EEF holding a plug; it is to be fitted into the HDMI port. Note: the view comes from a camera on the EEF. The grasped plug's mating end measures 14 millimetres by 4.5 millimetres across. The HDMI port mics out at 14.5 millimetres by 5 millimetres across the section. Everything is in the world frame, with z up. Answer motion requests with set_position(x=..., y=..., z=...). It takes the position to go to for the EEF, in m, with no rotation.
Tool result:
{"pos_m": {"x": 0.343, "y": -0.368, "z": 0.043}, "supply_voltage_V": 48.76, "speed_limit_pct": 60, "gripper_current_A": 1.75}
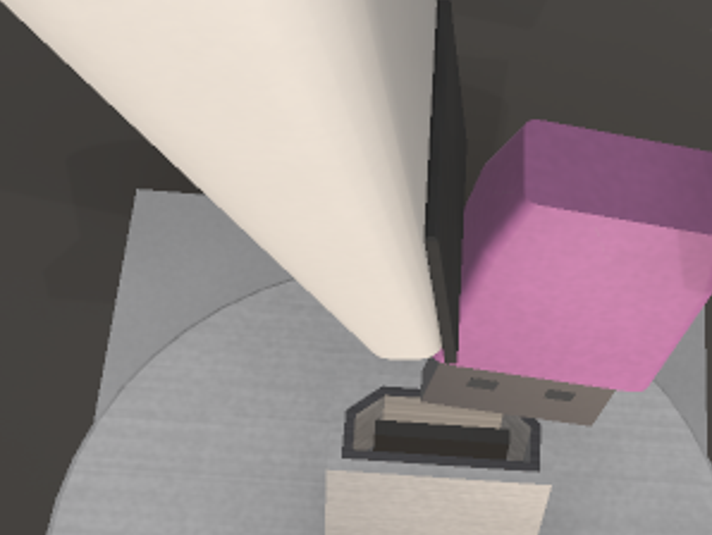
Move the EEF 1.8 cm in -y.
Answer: set_position(x=0.343, y=-0.386, z=0.043)
